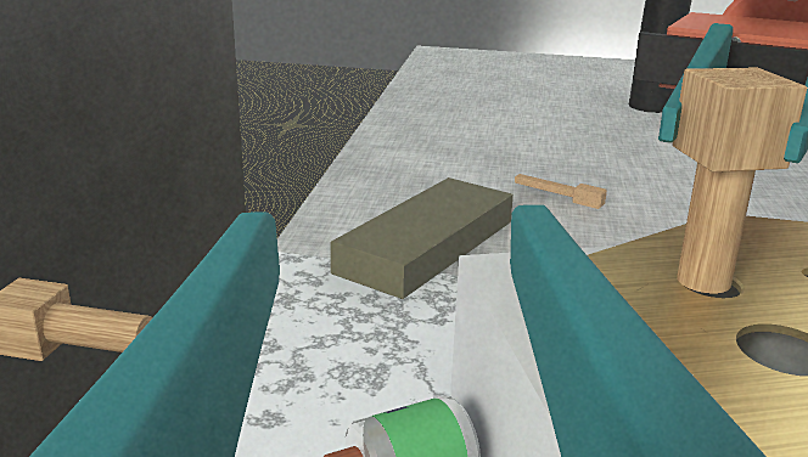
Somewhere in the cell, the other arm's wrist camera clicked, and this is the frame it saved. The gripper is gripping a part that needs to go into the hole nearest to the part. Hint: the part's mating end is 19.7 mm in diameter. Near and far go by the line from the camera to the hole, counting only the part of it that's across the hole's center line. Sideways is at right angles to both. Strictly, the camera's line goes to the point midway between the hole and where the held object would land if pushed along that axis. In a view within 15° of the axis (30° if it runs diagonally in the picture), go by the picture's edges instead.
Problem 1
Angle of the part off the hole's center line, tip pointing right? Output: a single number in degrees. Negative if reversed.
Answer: +1
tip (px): (703, 280)
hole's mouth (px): (711, 282)
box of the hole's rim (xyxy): [680, 269, 741, 296]
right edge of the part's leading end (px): (731, 286)
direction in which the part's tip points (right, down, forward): [-0.02, 0.91, 0.42]
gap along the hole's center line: 0.3 mm
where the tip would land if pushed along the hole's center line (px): (703, 281)
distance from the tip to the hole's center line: 2.7 mm
